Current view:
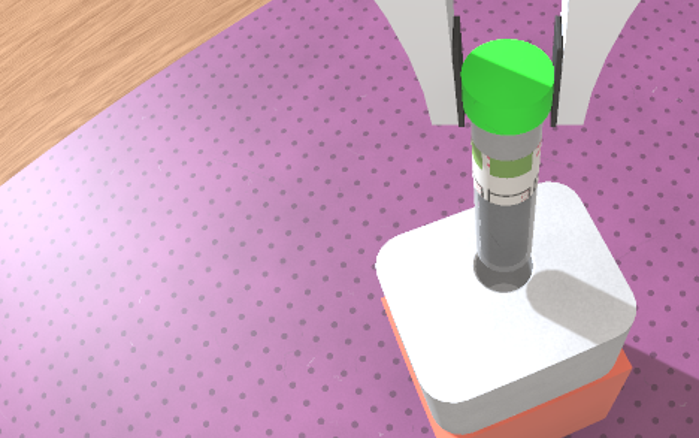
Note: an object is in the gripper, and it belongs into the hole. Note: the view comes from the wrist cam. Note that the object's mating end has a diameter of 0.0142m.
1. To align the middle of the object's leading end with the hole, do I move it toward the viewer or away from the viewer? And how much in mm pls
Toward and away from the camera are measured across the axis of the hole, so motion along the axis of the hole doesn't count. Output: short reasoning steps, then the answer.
Tip at [504, 249], hole at [504, 264]
Gap along the axis ≈ 11.0 mm
Pushed straight in, it lands at [504, 267]
Its miss has a component of 2.7 px toward the viewer
Scale that way ≈ 3.33 px/mm
Offset = 2.7 / 3.33 = 0.8 mm
Answer: away, 0.8 mm
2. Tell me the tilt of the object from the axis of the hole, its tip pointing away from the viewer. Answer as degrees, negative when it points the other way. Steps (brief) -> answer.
If it were straight, the object would be seen about 27° from end-on
It's seen about 28° from end-on
Its tail end leans 28 - 27 = 1° away from the viewer, so its tip points toward the viewer
Answer: -1
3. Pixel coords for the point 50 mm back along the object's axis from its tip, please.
[506, 133]
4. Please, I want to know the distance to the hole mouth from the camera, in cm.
20.1 cm
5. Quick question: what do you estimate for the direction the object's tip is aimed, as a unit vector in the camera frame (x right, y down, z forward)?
[-0.01, 0.55, 0.83]
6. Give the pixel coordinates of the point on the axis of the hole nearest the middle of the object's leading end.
[504, 246]
